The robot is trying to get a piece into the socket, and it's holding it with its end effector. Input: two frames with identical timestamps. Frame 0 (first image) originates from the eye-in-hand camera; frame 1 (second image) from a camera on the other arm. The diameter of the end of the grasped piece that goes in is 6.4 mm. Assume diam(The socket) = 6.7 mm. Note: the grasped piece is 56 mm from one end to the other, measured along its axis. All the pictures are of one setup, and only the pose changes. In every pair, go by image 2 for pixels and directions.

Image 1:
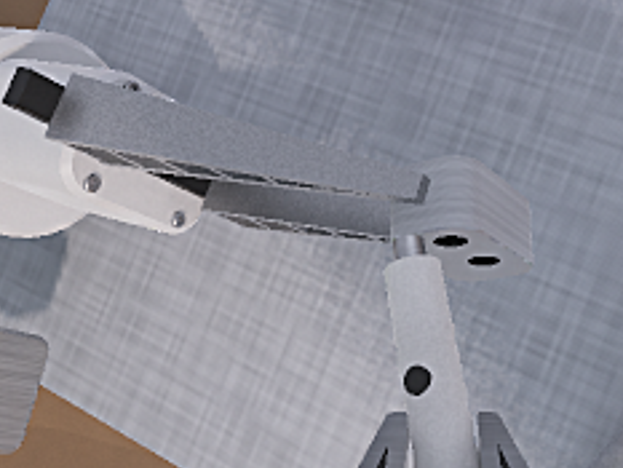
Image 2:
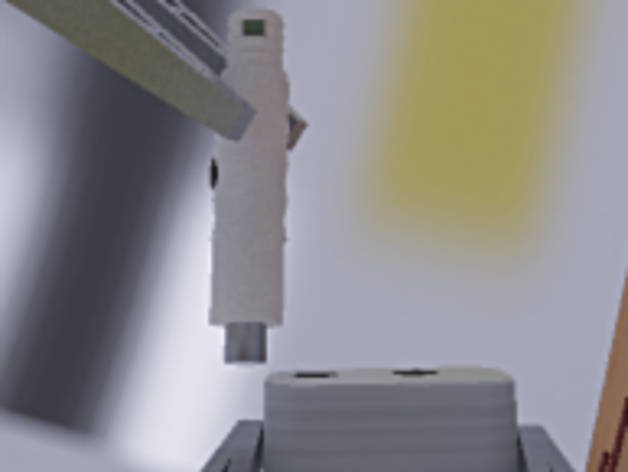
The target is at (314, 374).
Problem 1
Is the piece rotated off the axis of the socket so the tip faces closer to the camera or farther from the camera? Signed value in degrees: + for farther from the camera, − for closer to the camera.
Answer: -11
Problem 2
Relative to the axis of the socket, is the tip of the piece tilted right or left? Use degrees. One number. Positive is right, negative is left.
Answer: -1

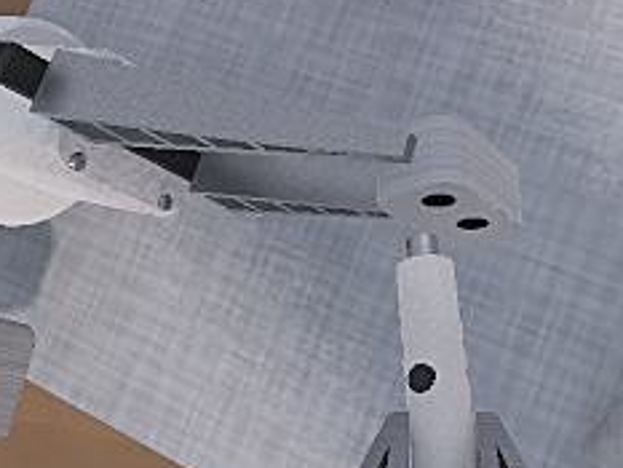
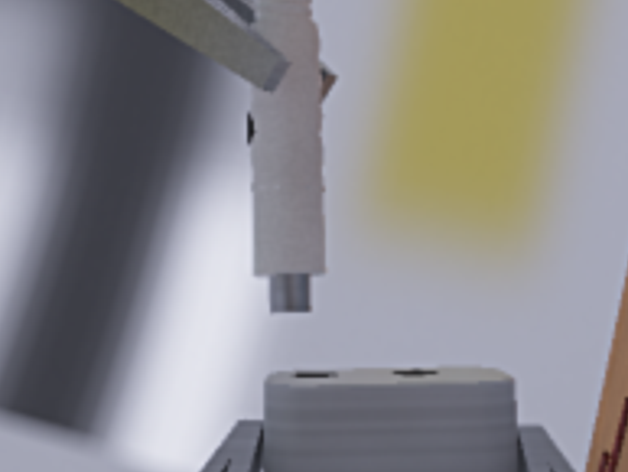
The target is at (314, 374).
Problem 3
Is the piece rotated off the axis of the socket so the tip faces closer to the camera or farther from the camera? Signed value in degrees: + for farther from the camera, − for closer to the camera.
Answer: -6
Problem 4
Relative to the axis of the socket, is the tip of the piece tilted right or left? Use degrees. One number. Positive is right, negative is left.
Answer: 1

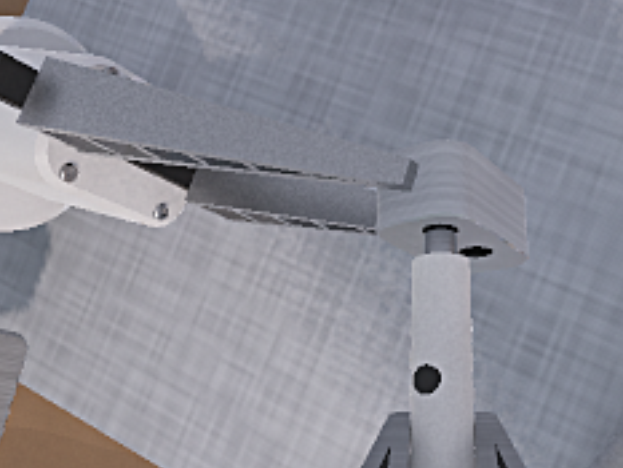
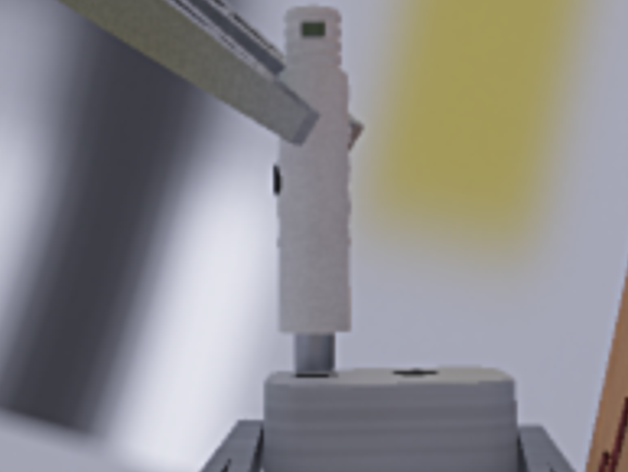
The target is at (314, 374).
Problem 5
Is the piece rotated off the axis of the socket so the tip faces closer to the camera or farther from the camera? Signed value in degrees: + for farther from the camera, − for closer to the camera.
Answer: 0
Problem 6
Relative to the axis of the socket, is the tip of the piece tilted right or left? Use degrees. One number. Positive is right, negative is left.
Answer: 0
